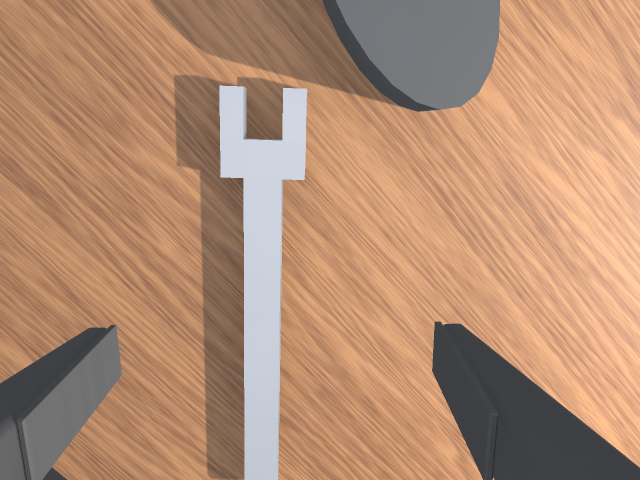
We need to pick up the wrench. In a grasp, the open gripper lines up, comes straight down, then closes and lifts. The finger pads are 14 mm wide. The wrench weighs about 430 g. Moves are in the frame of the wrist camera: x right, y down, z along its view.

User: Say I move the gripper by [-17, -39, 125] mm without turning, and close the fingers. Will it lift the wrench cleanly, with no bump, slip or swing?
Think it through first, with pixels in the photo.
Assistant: Open fingertips: [185, 219] and [343, 218]
Their height above the table: 6 mm
Way in: clear.
The fingers overlap it by 5 mm from their tips.
Width at the pads: 18 mm
Once gripped, the pads press on it head-on.
Weight: about 430 g
Center of mass: [263, 288], 38 mm horizontally from the middle of where it's gripped
The pads can hold that.
Answer: Yes
